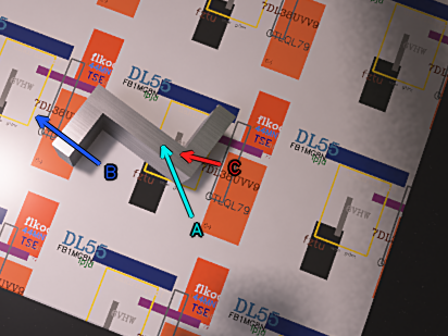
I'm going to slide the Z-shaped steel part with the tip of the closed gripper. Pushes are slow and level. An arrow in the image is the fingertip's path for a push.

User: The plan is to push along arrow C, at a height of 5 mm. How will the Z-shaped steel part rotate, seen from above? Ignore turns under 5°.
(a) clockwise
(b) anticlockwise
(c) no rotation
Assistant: c
